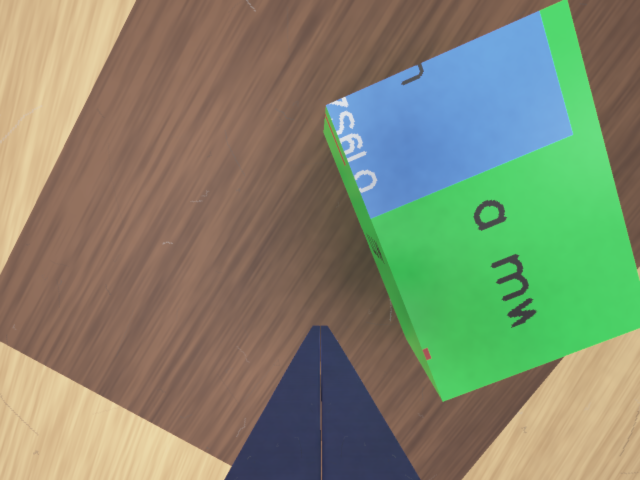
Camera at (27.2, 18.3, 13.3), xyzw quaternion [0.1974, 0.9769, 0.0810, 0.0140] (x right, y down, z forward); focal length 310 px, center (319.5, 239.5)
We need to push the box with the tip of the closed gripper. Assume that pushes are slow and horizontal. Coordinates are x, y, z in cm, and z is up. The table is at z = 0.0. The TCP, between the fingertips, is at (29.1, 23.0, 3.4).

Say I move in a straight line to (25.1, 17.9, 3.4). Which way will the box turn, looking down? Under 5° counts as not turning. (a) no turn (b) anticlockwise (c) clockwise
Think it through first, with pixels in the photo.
The push goes from (320, 338) to (376, 149).
In the photo, it goes mostly up.
The center of mass is at (464, 215). Projected to the push's height, it's at (484, 218).
The push's line passes left of the center of mass.
Pushing up, left of the center of mass, turns it clockwise.
Answer: c

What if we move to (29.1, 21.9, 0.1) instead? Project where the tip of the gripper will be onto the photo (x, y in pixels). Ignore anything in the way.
(310, 282)

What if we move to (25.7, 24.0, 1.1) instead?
(405, 303)

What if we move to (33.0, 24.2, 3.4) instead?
(233, 408)

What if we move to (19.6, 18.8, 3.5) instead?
(560, 104)
